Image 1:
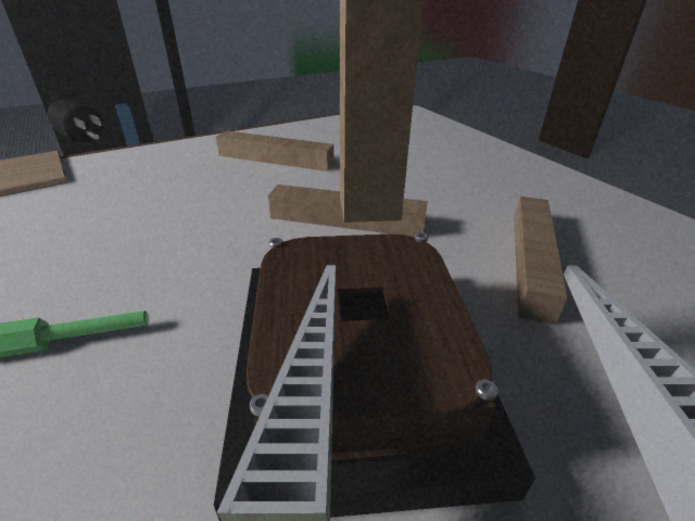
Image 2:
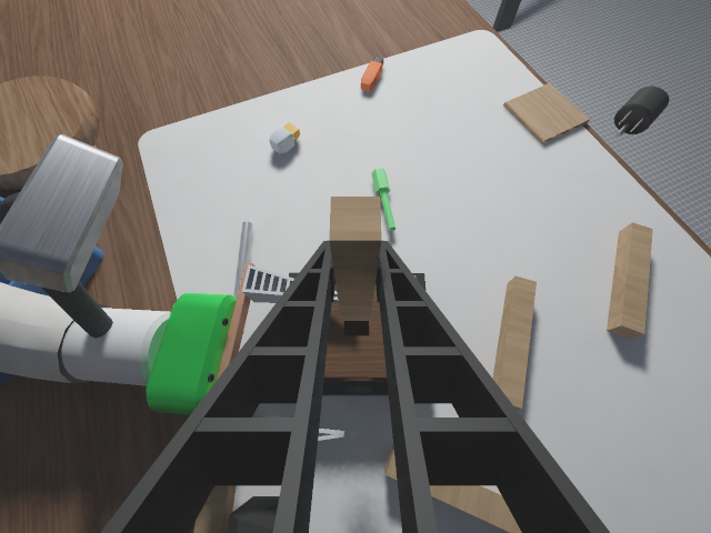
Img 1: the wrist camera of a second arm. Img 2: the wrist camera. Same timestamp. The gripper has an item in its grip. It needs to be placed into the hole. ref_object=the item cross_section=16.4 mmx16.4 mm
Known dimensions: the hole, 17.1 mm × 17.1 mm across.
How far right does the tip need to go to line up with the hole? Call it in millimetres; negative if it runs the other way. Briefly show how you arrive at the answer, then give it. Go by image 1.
Tip at (369, 207), hole at (363, 303)
Gap along the axis ≈ 38.6 mm
Pushed straight in, it lands at (364, 304)
Its miss has a component of 1.1 px right
Scale that way ≈ 2.84 px/mm
Offset = 1.1 / 2.84 = 0.4 mm
Answer: -0.4
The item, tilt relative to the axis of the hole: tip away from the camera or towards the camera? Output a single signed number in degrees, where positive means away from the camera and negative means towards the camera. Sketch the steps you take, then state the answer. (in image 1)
If it were straight, the item would be seen about 62° from end-on
It's seen about 62° from end-on
Its top leans 62 - 62 = 0°
Answer: 0
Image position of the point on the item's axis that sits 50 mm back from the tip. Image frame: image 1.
(378, 14)
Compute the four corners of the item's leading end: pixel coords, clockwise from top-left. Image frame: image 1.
(339, 195), (391, 194), (401, 220), (344, 222)
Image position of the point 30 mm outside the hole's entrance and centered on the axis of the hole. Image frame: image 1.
(366, 230)
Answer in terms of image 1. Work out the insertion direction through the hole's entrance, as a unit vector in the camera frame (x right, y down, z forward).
[-0.01, 0.81, 0.58]
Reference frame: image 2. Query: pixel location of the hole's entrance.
(356, 323)
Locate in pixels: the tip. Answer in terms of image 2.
(355, 306)
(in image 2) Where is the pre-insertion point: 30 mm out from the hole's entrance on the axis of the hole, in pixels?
(356, 310)
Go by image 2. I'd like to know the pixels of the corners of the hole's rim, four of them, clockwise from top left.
(344, 311), (368, 311), (369, 335), (343, 335)
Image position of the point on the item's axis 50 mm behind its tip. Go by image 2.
(355, 273)
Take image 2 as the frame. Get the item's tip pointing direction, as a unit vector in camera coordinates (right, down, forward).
[0.00, 0.41, 0.91]
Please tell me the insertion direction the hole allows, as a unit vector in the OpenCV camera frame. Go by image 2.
[0.00, 0.41, 0.91]
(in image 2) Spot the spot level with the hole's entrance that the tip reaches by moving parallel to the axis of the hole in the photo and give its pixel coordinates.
(355, 323)
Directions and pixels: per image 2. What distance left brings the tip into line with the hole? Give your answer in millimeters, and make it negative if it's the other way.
-0.7
